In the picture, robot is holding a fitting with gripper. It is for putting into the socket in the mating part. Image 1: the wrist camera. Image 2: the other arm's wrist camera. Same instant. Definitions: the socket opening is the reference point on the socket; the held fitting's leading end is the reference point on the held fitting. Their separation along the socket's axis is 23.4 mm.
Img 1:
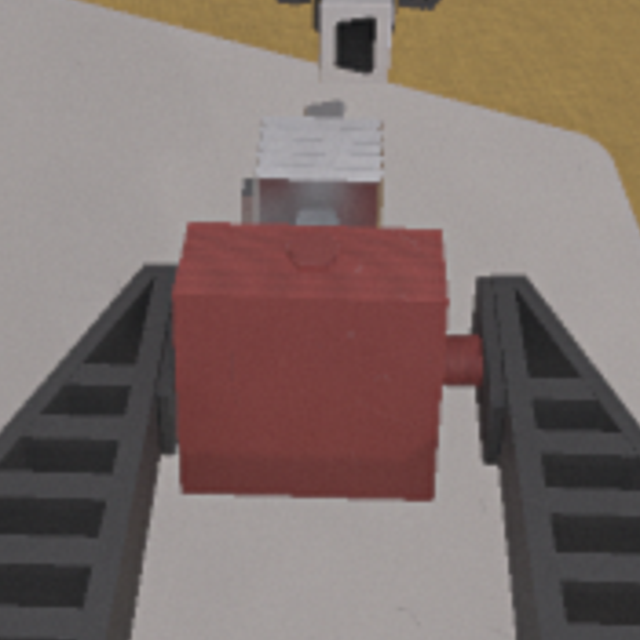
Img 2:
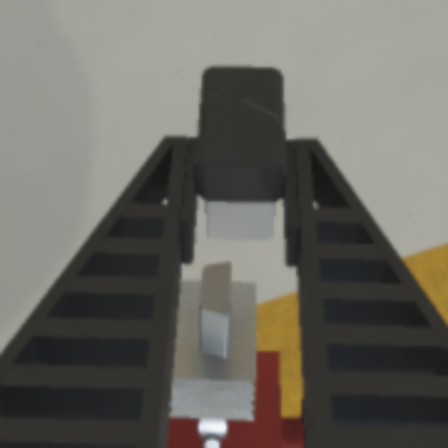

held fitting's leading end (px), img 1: [323, 133]
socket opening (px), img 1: [354, 45]
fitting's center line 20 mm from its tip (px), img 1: [318, 227]
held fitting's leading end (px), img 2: [215, 286]
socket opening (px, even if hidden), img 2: [240, 193]
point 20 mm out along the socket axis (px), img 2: [239, 255]
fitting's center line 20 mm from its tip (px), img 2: [215, 359]
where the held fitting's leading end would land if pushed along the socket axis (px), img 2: [215, 215]
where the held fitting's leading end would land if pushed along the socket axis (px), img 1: [328, 24]
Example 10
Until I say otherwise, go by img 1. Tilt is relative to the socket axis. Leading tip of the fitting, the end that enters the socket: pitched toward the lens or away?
Away
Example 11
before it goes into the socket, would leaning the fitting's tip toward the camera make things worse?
no
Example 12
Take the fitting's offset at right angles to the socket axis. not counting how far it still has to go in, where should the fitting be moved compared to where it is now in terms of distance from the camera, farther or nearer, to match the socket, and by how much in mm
farther, 4.6 mm
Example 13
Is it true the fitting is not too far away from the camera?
Yes
